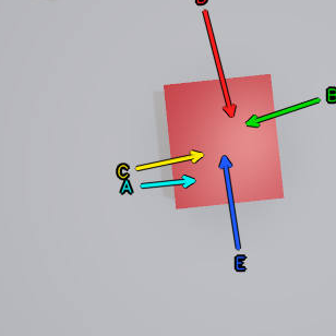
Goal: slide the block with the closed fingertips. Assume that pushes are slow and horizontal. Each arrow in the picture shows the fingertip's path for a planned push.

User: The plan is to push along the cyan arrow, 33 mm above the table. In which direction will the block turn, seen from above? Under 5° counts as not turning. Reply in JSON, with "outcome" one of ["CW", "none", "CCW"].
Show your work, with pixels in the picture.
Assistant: The push goes from (142, 186) to (193, 180).
In the picture, it goes mostly right.
The center of mass is at (223, 146).
The push's line passes below the center of mass.
Pushing right, below the center of mass, turns it counterclockwise.
Answer: {"outcome": "CCW"}
